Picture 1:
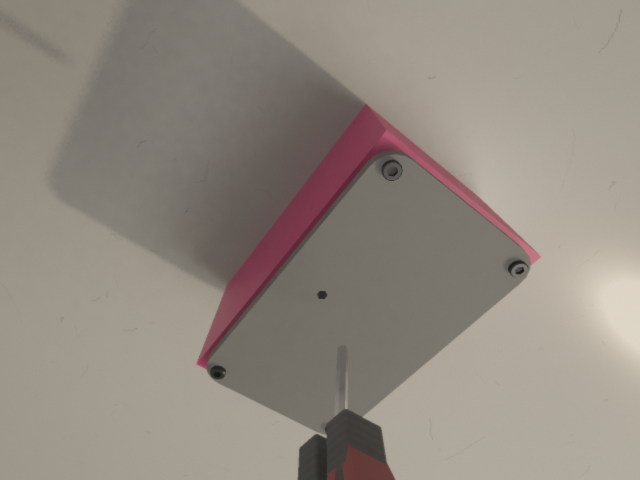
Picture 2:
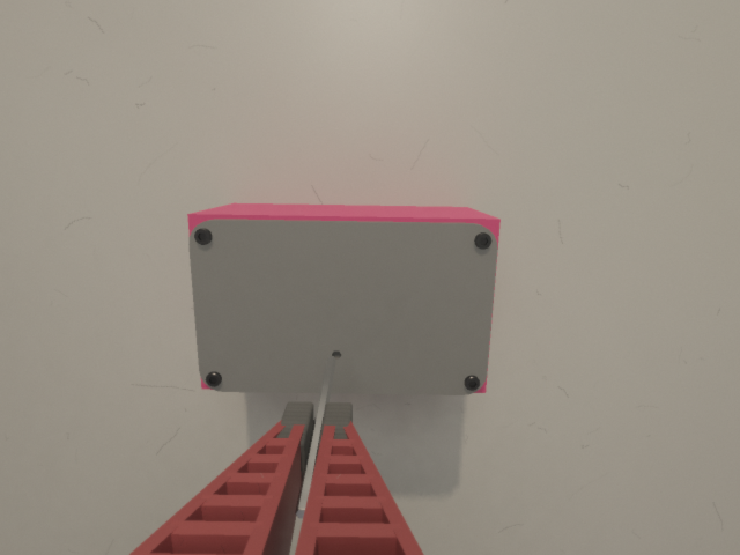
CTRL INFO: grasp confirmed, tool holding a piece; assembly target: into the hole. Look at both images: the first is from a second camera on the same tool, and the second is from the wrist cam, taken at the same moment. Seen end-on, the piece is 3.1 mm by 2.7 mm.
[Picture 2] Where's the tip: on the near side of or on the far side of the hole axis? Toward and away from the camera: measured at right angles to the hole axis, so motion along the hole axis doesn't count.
Near side
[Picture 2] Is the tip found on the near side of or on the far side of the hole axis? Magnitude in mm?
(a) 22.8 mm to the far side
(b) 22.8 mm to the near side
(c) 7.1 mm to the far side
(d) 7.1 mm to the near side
d
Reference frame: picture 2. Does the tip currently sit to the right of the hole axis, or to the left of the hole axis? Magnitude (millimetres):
Left, 1.4 mm
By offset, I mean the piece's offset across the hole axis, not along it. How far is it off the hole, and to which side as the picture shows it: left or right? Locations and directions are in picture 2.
1.4 mm to the left
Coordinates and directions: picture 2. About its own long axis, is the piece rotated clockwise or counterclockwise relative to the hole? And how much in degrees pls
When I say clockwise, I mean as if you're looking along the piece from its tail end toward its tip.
Hard to tell from this view: probably between 4.0° clockwise and 24.0° counterclockwise. A closer look or another angle would help.
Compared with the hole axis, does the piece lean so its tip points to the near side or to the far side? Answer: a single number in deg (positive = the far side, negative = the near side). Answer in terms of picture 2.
-5.9
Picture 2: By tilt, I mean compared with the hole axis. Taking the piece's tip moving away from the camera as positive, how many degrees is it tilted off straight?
-5.9°
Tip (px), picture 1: (342, 348)
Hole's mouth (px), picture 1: (322, 295)
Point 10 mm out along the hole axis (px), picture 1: (322, 314)
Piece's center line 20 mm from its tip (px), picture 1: (341, 403)
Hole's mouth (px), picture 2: (336, 355)
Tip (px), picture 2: (331, 359)
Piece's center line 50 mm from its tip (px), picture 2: (308, 480)
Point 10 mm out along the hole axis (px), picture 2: (334, 366)
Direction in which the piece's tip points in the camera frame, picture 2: [0.01, -0.33, 0.94]
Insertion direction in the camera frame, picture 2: [0.00, -0.23, 0.97]
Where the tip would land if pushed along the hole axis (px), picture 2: (336, 336)
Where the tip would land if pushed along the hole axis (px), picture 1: (339, 305)
